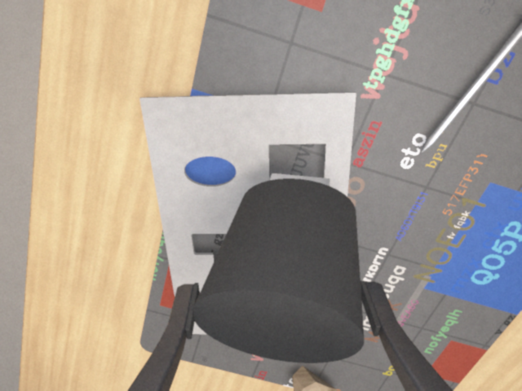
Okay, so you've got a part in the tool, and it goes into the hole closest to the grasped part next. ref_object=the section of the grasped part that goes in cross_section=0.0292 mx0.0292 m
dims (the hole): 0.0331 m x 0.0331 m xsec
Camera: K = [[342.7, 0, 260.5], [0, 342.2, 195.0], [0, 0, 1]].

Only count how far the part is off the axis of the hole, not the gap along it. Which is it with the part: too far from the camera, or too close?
Too far from the camera, 5 mm.
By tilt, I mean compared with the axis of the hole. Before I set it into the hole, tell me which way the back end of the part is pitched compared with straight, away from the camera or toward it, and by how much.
Away from the camera by 6°
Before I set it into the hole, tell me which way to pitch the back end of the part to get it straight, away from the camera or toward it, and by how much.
Toward the camera by 6°
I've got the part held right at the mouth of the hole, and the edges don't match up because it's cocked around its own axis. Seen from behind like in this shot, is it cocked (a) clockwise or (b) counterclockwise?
a
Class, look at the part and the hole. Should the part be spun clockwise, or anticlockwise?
anticlockwise
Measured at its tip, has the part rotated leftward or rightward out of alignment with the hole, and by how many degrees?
Rightward, 9°
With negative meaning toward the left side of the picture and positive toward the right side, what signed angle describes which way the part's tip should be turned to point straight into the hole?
-9°
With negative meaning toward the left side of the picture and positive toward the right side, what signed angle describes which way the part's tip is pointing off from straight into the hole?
+9°
